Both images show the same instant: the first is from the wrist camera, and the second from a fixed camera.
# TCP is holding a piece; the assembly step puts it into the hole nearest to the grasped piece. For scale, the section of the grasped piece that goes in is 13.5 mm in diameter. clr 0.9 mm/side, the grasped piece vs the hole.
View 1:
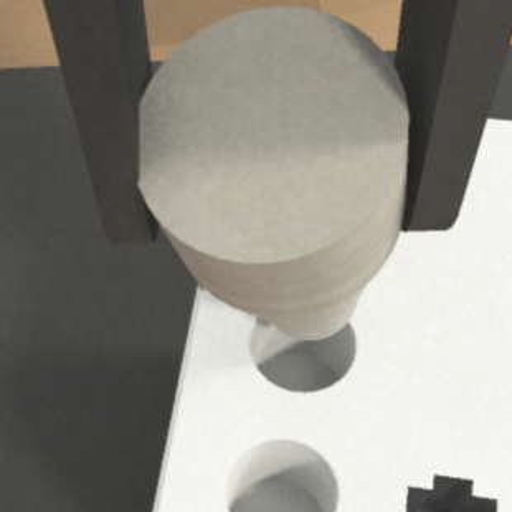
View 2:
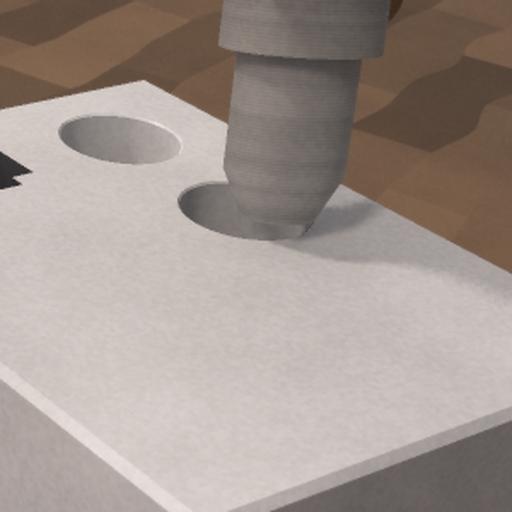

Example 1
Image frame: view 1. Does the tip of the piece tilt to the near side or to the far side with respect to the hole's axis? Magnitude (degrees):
13° to the far side

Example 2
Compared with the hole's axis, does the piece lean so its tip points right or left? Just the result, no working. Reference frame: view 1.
Right

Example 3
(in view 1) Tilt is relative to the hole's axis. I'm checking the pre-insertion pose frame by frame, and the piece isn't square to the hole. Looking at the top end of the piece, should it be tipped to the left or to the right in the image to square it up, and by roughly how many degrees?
To the right, about 7°

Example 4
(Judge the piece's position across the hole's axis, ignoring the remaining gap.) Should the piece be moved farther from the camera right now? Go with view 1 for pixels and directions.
No

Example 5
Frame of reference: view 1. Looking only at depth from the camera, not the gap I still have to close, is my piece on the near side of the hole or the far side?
It's on the far side.
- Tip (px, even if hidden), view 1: (313, 305)
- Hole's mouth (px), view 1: (302, 343)
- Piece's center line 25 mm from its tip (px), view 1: (296, 243)
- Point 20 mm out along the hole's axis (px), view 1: (310, 272)
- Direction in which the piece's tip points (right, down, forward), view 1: [0.21, 0.20, 0.96]
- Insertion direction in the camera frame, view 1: [0.06, 0.39, 0.92]
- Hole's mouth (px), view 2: (245, 209)
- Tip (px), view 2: (277, 217)
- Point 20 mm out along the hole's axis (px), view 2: (280, 46)
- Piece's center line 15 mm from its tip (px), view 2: (294, 85)
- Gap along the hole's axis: 0.2 cm
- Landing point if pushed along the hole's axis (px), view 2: (274, 230)
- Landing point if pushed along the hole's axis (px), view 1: (312, 310)

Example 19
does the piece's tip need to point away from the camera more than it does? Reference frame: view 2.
yes

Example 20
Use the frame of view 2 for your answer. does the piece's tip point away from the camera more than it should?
no
